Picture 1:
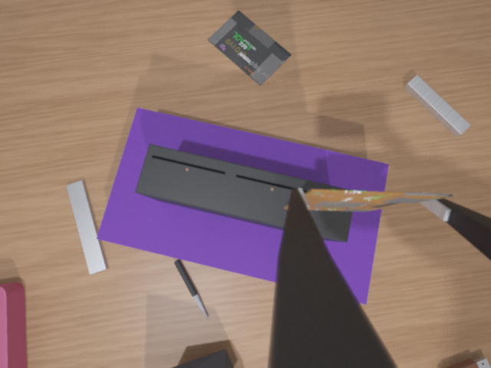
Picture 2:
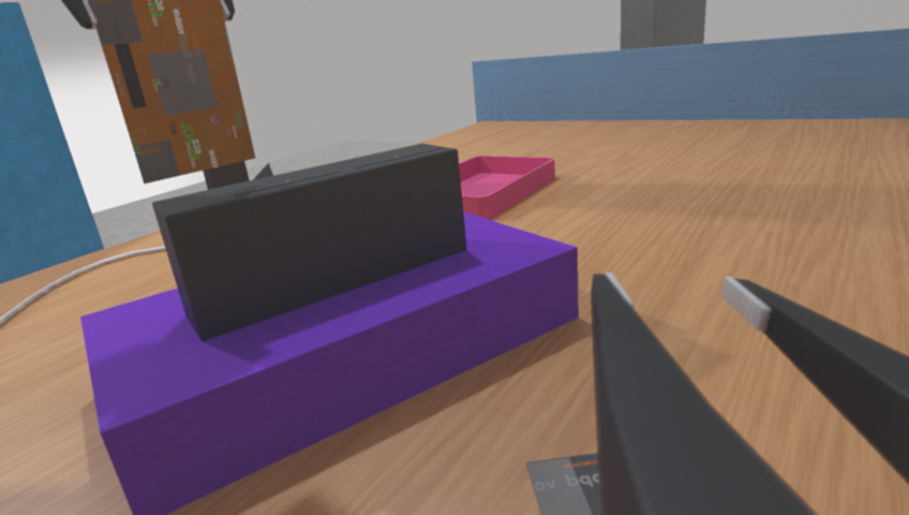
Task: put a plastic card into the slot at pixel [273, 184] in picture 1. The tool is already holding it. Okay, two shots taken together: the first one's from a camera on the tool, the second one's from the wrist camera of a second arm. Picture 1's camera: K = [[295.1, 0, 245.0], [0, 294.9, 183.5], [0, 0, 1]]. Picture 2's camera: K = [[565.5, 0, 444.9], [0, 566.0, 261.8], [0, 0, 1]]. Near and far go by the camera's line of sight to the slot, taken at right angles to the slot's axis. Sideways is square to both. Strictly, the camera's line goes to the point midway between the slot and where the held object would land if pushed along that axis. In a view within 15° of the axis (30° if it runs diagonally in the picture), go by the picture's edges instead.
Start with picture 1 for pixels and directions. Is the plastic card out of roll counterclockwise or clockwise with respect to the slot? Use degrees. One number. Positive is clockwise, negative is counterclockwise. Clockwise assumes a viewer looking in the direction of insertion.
-11
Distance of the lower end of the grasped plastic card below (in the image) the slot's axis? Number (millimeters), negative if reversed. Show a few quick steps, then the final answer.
Leading end at (323, 209), slot at (273, 184)
Gap along the axis ≈ 12.4 mm
Pushed straight in, it lands at (319, 211)
Its miss has a component of 26.9 px down in the image
Scale that way ≈ 1.39 px/mm
Offset = 26.9 / 1.39 = 19.4 mm
Answer: 19.4
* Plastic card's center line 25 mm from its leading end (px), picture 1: (334, 206)
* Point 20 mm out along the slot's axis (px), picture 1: (275, 179)
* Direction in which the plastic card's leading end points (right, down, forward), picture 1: [0.00, 0.16, 0.99]
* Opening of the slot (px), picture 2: (290, 183)
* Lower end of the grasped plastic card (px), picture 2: (203, 170)
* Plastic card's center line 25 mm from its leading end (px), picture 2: (189, 116)
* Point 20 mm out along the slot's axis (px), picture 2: (281, 142)
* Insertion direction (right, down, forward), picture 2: [0.10, 0.92, 0.37]
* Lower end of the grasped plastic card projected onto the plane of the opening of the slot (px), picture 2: (210, 196)
